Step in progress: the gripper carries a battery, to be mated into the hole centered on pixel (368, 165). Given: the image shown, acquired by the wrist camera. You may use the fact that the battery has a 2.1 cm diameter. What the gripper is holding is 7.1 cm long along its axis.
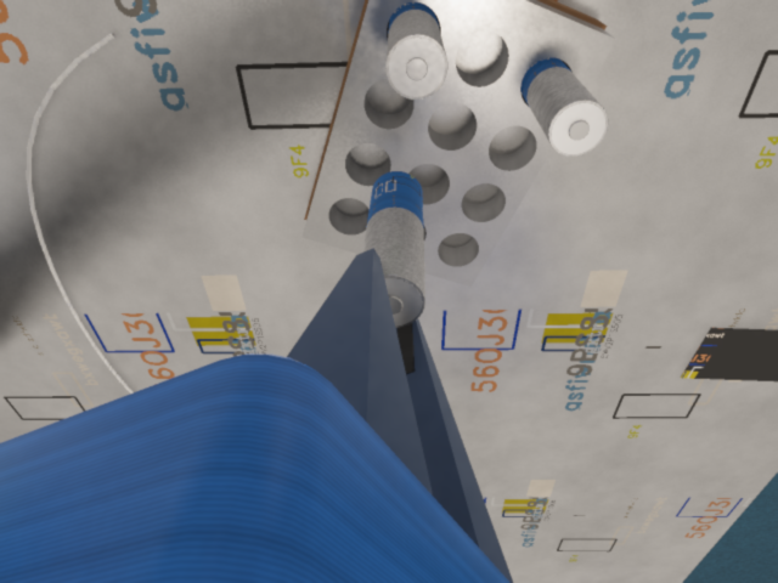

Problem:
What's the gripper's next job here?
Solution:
Move the battery 14 mm left and 9 mm away from the camera. Then slide it straight in.
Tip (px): x=397, y=194
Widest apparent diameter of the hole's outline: 46 px
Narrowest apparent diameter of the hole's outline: 43 px
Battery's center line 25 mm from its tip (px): x=395, y=225
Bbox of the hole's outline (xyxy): [345, 143, 391, 186]
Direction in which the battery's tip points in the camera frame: [0.04, -0.62, 0.78]
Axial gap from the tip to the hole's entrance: 44 mm
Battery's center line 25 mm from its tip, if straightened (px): x=396, y=226
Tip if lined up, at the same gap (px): x=362, y=211
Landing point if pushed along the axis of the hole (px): x=397, y=149
